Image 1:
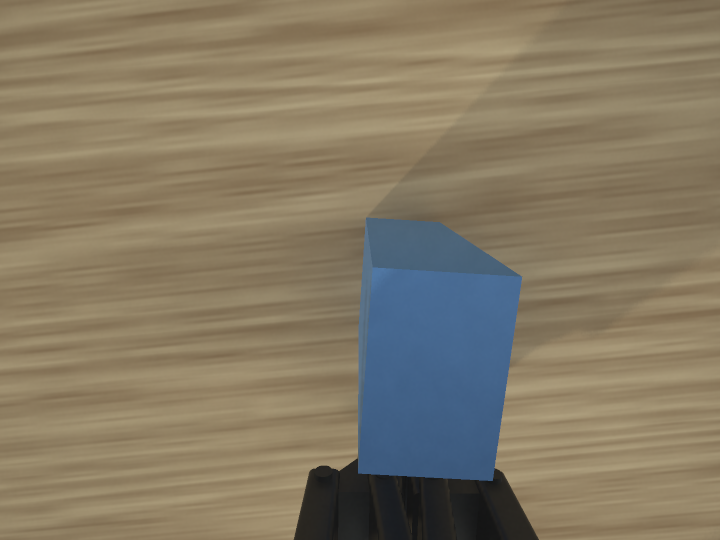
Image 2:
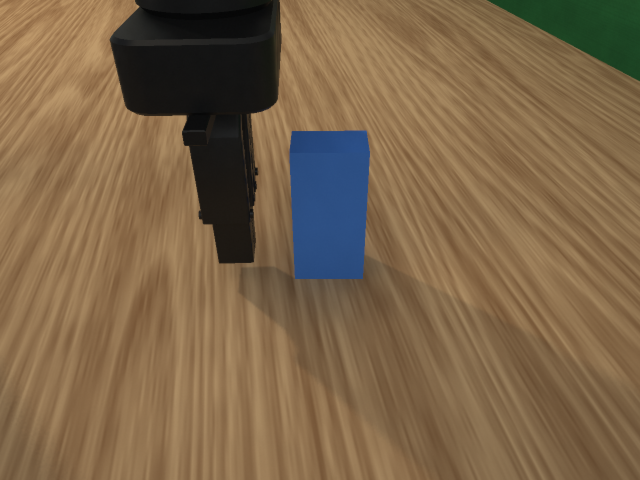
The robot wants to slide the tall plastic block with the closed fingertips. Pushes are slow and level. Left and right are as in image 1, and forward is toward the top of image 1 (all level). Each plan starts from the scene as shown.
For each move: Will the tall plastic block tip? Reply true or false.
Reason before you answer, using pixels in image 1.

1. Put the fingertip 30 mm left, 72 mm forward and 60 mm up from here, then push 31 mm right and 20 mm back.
Center of mass: (410, 310)
Path: (256, 255) to (429, 364)
The push is 72 mm up, and the edge of the base is 14 mm past the center of mass.
Tipping takes table friction over about 0.2, and most tables have more.
Answer: true

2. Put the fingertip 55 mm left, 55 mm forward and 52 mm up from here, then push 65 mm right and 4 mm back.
Center of mass: (410, 310)
Path: (142, 333) to (466, 352)
The push is 64 mm up, and the edge of the base is 12 mm past the center of mass.
Tipping takes table friction over about 0.2, and most tables have more.
Answer: true
